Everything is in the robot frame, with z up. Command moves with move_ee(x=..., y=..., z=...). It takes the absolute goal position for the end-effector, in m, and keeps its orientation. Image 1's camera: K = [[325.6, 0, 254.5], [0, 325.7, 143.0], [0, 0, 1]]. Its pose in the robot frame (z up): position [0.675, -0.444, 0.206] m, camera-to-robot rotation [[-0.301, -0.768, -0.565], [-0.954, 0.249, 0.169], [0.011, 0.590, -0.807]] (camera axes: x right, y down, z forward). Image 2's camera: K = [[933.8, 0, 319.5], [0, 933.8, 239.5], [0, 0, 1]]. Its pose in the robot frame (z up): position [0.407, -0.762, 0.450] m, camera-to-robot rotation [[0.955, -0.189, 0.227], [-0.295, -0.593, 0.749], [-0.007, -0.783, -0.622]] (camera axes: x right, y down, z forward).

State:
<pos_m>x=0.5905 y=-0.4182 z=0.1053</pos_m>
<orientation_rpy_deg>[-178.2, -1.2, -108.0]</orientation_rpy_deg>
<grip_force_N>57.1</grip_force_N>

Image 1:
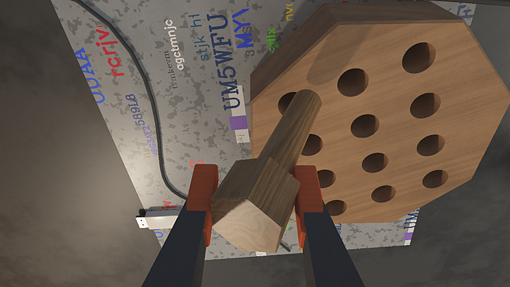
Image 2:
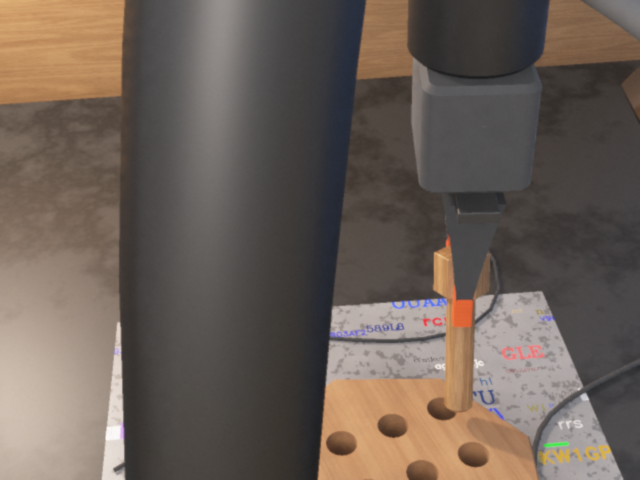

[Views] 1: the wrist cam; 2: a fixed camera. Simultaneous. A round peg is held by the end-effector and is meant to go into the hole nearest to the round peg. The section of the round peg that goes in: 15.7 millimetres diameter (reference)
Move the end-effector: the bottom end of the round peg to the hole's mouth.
move_ee(x=0.5852, y=-0.4093, z=0.0965)
